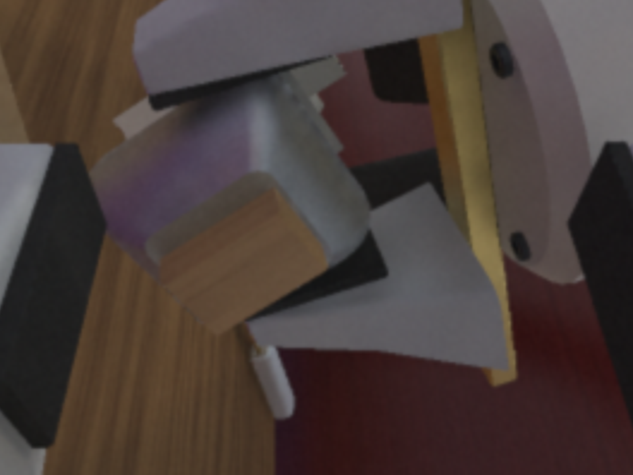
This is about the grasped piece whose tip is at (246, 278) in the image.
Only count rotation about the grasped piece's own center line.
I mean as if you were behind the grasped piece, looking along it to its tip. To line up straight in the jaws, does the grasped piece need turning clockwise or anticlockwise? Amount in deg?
17° anticlockwise

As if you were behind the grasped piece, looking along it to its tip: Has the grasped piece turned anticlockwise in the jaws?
No

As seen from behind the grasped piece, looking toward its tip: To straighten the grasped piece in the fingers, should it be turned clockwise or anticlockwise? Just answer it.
Anticlockwise
